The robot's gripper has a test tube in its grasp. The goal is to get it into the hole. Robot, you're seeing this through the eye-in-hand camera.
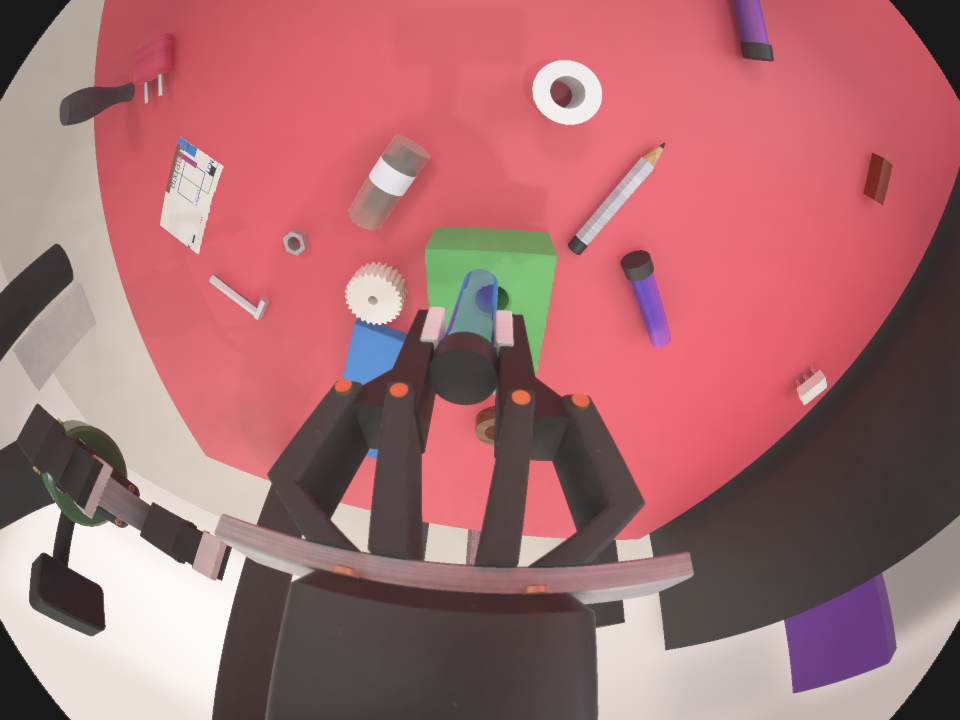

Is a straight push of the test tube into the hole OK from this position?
Not yet. Swing the test tube's back end 8° further from the camera, pivoting on its tip. Move the test tube 6.3 mm to the right and 22.0 mm further from the camera. Then push it straight in.
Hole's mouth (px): (491, 301)
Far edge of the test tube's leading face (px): (479, 299)
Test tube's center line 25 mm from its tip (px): (476, 306)
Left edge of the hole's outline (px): (474, 300)
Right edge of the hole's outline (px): (508, 302)
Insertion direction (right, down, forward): [0.05, -0.67, 0.74]
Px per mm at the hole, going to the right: 1.8
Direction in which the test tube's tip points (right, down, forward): [0.07, -0.55, 0.83]
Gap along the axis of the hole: 20.8 mm
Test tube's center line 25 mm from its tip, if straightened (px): (477, 314)
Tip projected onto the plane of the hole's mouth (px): (482, 265)
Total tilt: 8°
